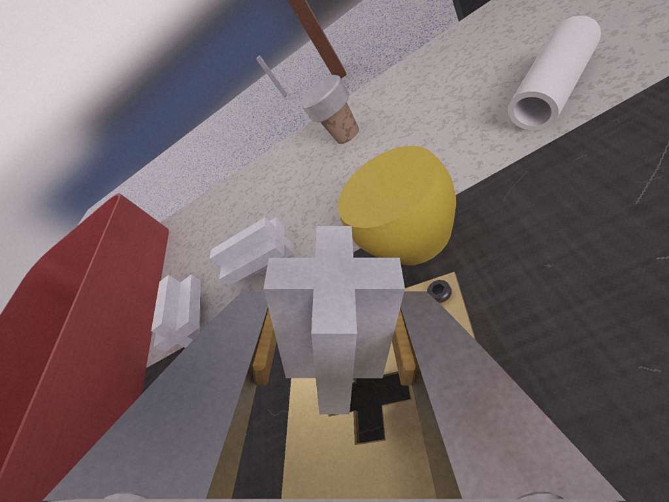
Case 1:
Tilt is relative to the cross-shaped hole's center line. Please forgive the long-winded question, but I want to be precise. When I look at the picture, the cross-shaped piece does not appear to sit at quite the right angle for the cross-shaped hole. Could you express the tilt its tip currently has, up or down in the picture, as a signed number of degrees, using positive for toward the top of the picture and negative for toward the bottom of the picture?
-20.1°
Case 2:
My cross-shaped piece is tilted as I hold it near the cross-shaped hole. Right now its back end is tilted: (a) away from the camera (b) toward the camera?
b
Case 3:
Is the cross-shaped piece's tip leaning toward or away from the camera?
It's leaning away from the camera.
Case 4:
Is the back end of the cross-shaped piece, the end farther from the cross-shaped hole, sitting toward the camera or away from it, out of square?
Toward the camera
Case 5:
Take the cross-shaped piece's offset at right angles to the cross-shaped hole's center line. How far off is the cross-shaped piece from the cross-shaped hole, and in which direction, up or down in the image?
1.2 mm up
